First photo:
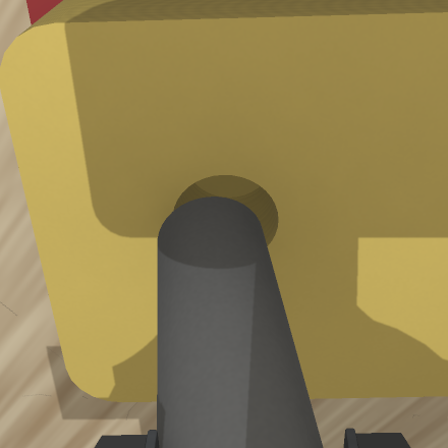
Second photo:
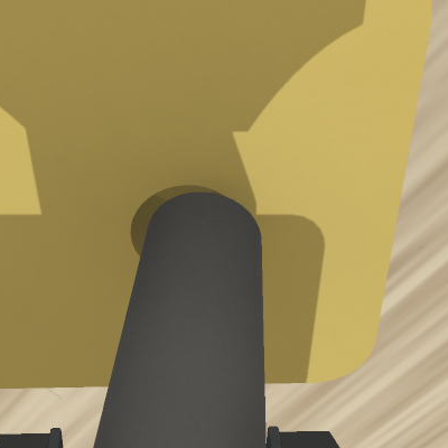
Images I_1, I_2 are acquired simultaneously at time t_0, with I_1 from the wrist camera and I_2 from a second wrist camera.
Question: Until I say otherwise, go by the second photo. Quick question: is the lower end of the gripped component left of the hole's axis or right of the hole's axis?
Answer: right
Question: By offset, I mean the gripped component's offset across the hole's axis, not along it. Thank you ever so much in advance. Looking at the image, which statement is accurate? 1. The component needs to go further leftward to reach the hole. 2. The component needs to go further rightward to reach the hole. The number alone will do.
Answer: 1
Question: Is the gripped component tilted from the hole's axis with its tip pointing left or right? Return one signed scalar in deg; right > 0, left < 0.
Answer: 8
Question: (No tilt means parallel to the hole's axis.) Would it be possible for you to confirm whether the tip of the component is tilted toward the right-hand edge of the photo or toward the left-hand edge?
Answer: It is tilted toward the right-hand edge.
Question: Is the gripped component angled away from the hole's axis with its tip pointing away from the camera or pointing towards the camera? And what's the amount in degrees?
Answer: 1° away
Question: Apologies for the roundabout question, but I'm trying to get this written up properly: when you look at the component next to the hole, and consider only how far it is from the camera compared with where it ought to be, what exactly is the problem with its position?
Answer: It's too close to the camera
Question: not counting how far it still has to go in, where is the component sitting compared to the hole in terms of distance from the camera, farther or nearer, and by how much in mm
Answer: nearer, 1.3 mm
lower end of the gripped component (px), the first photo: [210, 240]
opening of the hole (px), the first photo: [225, 220]
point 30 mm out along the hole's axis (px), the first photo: [218, 352]
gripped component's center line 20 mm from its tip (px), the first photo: [222, 325]
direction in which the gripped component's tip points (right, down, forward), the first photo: [-0.13, -0.45, 0.88]
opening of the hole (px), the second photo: [187, 232]
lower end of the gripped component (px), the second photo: [203, 238]
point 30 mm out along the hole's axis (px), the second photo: [197, 383]
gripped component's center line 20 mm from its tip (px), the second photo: [193, 332]
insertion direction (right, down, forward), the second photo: [0.00, -0.45, 0.90]
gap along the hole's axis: 3.6 mm
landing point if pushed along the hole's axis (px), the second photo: [202, 224]
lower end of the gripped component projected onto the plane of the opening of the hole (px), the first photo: [211, 228]
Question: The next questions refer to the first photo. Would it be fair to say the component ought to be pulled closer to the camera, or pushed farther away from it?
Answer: pulled
